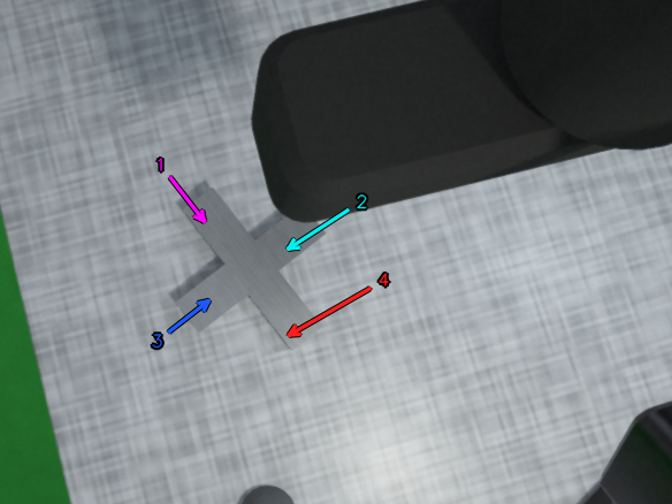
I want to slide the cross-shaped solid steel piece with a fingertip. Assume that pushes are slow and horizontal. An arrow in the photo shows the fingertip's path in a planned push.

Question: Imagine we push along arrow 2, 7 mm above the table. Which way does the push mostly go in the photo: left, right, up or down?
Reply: left

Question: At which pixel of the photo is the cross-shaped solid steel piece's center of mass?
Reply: (251, 267)

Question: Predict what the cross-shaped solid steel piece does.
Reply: It slides along with almost no turn.
